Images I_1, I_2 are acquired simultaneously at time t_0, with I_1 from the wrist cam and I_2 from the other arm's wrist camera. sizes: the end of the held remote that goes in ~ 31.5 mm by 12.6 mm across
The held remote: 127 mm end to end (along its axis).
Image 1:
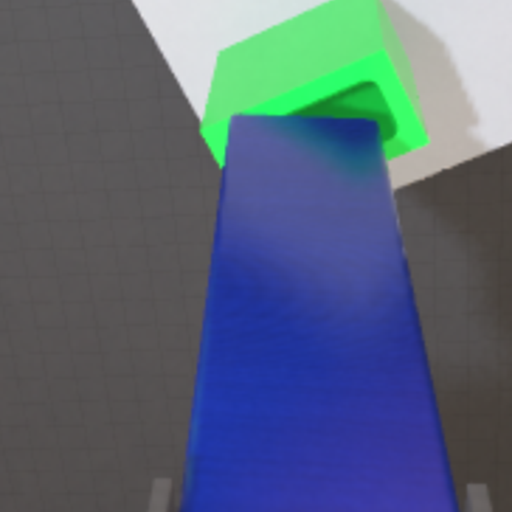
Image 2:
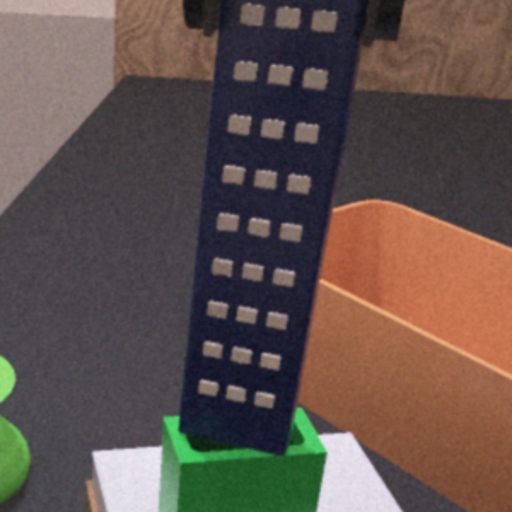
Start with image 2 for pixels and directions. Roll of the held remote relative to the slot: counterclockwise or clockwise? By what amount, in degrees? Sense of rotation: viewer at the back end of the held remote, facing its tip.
clockwise, 28.6°

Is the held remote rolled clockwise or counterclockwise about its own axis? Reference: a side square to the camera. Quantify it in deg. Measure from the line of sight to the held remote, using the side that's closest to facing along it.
clockwise, 9.3°

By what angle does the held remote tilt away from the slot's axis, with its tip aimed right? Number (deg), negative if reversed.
-1.3

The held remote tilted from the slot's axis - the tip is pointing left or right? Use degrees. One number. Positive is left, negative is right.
+1.3

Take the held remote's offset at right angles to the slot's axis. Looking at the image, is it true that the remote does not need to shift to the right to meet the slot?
No

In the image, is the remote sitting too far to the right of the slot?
No
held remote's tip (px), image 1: [302, 143]
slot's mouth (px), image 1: [314, 136]
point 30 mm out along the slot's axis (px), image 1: [315, 205]
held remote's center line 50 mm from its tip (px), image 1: [307, 268]
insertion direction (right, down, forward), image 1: [0.06, -0.39, 0.92]
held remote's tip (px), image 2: [234, 433]
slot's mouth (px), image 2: [243, 434]
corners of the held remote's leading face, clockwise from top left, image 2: [187, 411], [292, 434], [284, 457], [176, 432]
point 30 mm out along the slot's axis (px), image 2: [254, 343]
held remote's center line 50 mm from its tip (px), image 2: [257, 273]
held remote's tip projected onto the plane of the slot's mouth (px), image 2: [234, 435]
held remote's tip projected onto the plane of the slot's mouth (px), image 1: [302, 142]

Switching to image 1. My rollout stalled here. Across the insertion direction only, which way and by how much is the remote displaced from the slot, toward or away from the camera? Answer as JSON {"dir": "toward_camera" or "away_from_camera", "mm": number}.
{"dir": "away_from_camera", "mm": 1.3}

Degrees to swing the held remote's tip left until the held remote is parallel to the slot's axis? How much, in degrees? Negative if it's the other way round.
-1.2
